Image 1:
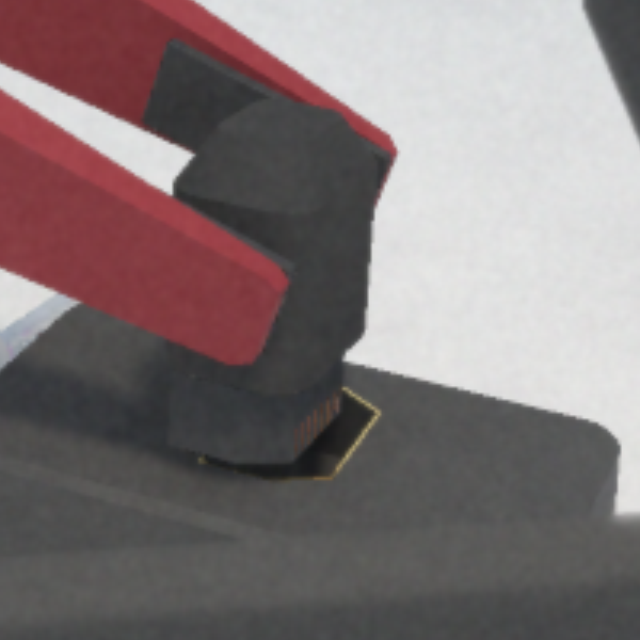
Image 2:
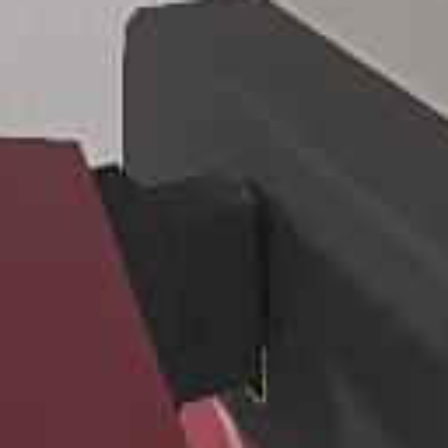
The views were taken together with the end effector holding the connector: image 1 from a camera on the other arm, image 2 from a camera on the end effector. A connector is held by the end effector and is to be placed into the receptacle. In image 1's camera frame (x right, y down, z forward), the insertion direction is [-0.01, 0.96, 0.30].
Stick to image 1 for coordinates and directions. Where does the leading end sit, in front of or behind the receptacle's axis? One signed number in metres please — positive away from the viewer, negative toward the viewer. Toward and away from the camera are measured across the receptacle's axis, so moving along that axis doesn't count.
-0.0030
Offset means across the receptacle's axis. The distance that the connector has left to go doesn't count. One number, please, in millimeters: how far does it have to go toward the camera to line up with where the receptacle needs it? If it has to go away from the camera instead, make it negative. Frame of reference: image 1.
-3.0 mm
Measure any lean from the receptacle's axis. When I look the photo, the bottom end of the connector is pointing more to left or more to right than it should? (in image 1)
left
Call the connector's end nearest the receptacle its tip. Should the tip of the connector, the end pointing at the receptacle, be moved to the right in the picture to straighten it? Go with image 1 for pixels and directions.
Yes
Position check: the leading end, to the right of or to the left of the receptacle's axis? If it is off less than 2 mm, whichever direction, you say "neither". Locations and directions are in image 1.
left
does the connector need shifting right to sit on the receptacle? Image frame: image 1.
yes
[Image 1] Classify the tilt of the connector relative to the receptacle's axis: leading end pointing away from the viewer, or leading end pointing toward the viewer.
toward
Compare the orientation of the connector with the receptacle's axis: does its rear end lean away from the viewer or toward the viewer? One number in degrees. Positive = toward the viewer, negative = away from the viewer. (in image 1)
-5.5
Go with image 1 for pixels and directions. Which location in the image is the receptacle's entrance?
(297, 429)
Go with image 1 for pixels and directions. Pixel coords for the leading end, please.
(261, 424)
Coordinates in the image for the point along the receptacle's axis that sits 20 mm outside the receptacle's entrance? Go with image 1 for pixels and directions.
(302, 276)
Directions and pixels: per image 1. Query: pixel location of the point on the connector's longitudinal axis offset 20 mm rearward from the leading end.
(271, 262)
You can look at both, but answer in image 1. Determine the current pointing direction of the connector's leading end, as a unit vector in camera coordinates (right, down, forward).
[-0.05, 0.98, 0.20]
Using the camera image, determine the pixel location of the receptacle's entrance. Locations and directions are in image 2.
(237, 283)
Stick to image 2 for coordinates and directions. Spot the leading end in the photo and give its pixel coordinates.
(231, 263)
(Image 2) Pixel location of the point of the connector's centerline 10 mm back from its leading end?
(145, 287)
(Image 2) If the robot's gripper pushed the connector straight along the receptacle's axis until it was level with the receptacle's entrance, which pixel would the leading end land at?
(250, 259)
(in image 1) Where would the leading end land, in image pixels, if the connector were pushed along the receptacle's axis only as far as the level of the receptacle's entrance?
(261, 441)
